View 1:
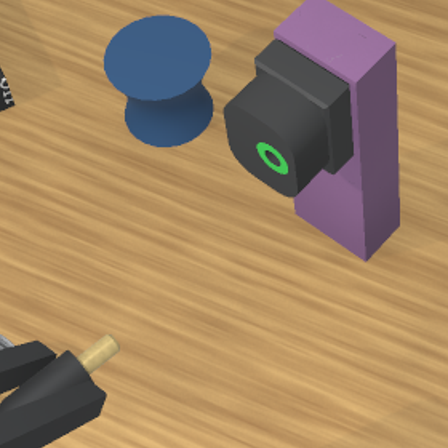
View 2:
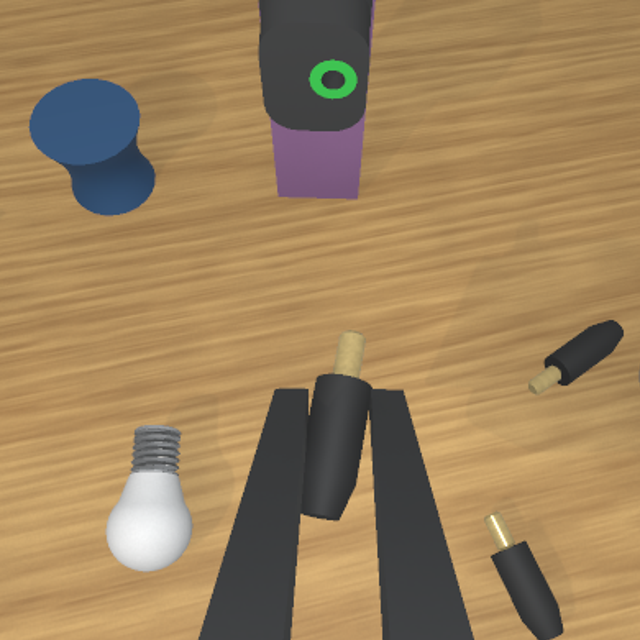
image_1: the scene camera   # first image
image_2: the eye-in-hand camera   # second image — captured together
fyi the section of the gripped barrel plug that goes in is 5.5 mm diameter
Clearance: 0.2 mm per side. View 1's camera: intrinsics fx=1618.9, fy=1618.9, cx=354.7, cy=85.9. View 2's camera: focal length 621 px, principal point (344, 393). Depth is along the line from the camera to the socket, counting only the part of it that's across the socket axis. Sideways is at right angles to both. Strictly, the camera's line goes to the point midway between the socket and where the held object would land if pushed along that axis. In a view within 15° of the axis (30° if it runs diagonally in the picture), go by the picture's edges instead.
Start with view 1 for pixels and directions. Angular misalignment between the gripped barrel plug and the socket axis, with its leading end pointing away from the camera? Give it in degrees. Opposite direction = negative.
-7

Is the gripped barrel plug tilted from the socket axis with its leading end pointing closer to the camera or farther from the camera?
closer

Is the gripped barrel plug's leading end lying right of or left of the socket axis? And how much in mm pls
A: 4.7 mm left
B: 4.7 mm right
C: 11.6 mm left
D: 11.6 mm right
B

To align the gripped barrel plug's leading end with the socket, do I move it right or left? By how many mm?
left, 4.7 mm

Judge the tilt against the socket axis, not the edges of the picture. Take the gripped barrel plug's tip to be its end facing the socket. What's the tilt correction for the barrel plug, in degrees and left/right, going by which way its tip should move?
7° left

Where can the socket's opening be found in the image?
(272, 158)

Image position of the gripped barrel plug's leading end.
(115, 340)

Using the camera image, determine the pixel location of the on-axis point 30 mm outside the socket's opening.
(199, 231)

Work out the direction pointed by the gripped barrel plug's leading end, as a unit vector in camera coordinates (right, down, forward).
[0.75, -0.57, 0.34]

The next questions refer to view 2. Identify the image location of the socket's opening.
(333, 80)

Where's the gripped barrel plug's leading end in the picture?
(353, 334)

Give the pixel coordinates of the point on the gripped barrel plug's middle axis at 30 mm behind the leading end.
(327, 476)

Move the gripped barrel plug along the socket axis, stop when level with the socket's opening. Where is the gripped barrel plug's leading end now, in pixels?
(353, 82)

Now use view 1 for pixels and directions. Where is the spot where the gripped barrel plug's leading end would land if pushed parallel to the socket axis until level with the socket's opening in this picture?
(286, 168)
